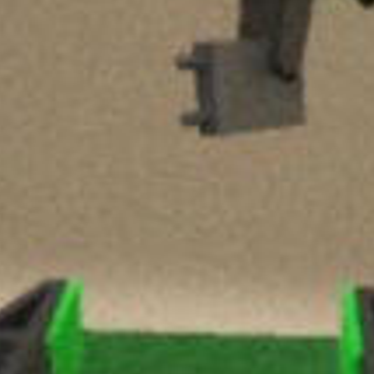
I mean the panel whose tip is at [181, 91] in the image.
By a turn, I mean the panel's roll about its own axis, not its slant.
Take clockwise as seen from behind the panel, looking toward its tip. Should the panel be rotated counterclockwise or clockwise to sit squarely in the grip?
clockwise
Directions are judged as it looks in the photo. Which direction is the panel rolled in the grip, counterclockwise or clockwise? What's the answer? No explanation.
clockwise
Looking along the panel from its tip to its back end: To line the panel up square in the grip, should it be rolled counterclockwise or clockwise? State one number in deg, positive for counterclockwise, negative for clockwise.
19.6
